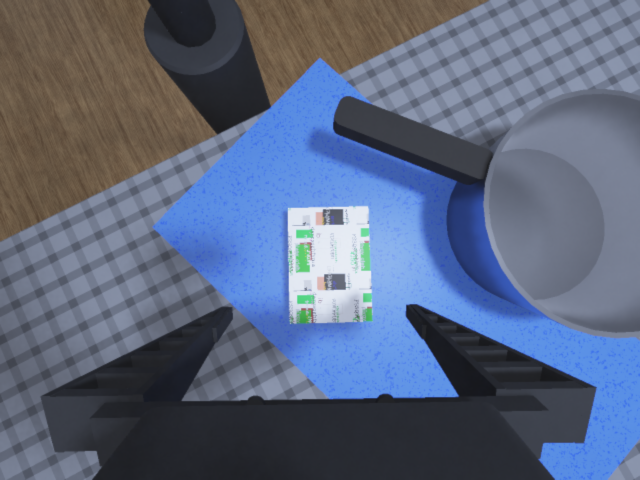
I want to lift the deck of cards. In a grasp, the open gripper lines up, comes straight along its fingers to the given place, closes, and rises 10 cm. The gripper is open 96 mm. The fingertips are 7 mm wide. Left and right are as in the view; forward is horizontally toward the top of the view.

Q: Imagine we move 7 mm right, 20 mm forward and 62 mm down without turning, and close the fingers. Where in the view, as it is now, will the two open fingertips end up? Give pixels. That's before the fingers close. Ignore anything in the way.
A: (268, 270) and (387, 268)

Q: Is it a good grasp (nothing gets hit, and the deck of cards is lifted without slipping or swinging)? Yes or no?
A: No
